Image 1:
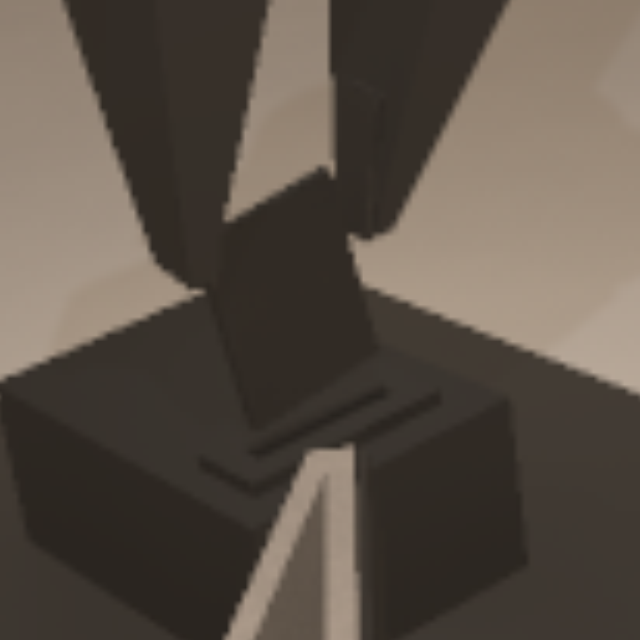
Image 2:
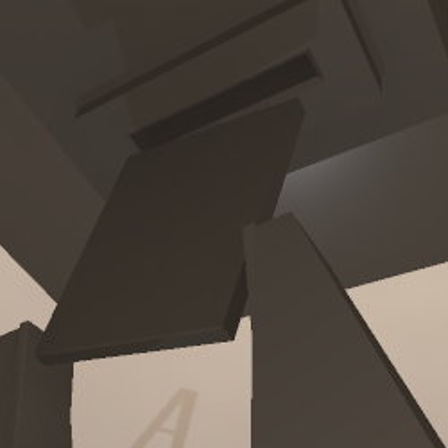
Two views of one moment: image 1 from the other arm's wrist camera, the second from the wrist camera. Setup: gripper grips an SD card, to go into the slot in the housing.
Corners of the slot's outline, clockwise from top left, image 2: (128, 139), (306, 55), (317, 78), (141, 157)
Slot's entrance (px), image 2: (217, 110)
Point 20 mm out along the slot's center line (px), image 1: (302, 300)
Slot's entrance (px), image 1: (320, 420)
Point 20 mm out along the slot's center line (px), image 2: (190, 219)
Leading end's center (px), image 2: (210, 134)
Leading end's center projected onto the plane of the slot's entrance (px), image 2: (216, 109)
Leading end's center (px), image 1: (315, 389)
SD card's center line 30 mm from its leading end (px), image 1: (264, 216)
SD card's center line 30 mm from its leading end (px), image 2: (129, 333)
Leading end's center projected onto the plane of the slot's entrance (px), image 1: (319, 419)

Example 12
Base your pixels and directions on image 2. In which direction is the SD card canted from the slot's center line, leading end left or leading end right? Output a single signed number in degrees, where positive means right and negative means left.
6

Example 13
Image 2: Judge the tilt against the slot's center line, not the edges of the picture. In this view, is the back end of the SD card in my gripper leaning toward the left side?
Yes
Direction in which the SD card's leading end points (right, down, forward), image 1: [0.20, 0.85, 0.49]

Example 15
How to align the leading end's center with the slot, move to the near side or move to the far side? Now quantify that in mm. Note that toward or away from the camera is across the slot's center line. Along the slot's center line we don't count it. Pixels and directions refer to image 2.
Far side, 0.1 mm

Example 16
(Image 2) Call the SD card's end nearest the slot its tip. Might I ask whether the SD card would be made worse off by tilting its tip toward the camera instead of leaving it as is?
Yes

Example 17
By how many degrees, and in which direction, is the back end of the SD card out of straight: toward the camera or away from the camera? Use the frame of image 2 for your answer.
6°, away from the camera

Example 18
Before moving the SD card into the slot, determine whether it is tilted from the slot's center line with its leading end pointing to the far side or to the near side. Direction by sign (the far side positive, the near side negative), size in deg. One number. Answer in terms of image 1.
5

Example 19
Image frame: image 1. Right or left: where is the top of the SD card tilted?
left
